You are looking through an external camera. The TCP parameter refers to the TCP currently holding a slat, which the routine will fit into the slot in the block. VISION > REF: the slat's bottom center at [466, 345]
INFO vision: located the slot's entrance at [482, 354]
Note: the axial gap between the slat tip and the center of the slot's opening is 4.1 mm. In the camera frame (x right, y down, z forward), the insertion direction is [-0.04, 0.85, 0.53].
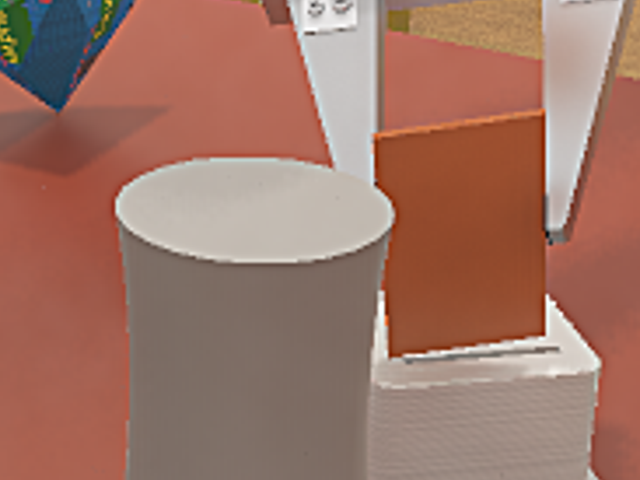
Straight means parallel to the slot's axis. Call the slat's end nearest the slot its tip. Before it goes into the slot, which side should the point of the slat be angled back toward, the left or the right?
It should be angled back toward the left.
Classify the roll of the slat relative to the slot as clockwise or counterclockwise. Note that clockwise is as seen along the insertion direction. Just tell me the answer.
Clockwise
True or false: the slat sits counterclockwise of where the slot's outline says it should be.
False.
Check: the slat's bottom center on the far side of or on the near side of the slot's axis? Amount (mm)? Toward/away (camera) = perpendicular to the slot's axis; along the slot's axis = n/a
Unclear from this view: somewhere between 5.0 mm to the near side and 6.0 mm to the far side. I'd look again from closer, or from another side.
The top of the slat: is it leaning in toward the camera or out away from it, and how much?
In toward the camera, 20 degrees
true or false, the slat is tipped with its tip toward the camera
false
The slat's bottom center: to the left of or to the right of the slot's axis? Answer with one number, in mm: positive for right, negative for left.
-5.1
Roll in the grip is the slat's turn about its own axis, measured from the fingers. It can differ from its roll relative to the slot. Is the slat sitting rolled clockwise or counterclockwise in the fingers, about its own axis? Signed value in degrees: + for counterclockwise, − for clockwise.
12
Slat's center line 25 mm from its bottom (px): [464, 285]
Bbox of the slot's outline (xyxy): [402, 346, 560, 364]
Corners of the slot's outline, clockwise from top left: [402, 358], [556, 346], [560, 351], [406, 364]
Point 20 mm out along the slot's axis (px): [487, 295]
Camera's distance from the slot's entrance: 69.1 cm
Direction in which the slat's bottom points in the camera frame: [0.08, 0.62, 0.78]
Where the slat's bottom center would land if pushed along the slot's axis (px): [465, 357]
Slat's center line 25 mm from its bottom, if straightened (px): [472, 269]
